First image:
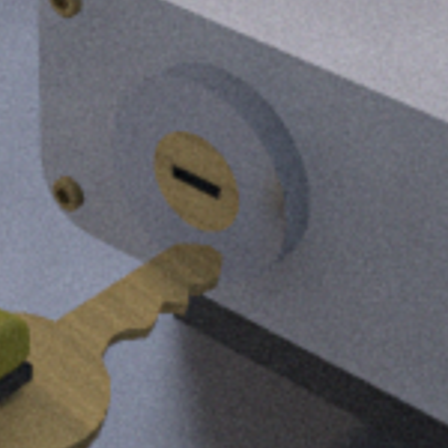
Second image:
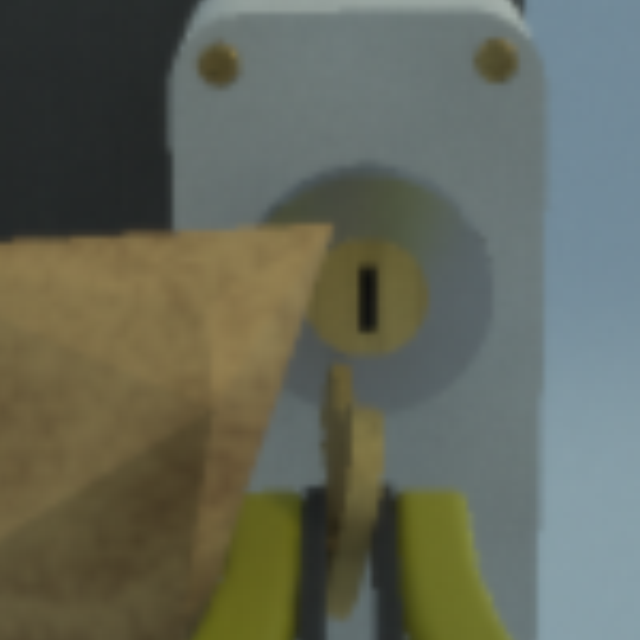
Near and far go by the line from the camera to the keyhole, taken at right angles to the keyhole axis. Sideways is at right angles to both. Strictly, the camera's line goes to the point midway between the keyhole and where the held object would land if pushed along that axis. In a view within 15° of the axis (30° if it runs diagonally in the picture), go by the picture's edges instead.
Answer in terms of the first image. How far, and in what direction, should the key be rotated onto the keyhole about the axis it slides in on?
12 degrees counterclockwise
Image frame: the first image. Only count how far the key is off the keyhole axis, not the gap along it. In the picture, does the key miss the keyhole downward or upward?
It misses downward in the picture.
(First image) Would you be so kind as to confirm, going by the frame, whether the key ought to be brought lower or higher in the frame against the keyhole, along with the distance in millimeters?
Higher, 8.4 mm
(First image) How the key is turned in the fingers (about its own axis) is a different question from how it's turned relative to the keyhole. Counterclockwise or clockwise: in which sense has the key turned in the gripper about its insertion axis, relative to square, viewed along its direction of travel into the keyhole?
Clockwise
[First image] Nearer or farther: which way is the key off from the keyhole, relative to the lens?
Nearer
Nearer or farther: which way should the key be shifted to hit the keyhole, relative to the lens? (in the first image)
Farther
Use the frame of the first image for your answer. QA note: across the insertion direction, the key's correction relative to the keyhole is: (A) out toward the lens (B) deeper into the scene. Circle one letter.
B
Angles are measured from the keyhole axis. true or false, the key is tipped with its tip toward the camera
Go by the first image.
false
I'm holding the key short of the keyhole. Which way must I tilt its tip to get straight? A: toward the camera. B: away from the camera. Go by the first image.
A
